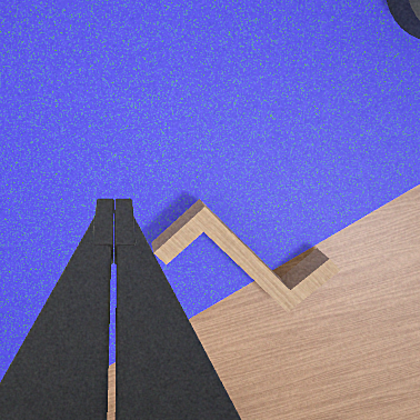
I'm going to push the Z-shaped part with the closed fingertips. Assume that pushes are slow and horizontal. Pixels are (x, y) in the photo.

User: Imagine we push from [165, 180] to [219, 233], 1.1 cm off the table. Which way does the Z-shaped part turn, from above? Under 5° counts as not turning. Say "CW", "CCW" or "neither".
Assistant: neither
